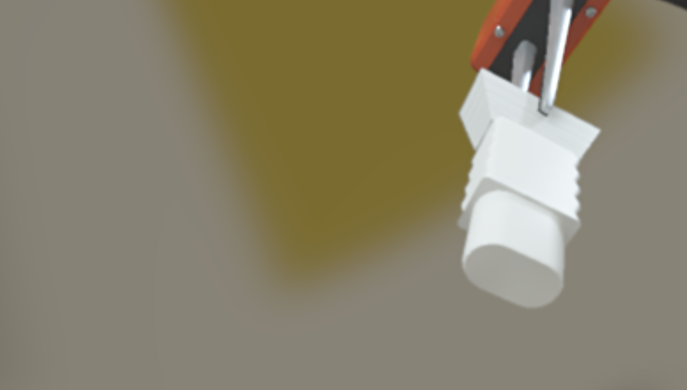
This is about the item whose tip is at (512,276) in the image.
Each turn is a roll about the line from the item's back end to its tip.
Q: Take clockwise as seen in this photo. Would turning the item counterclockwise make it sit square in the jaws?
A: No
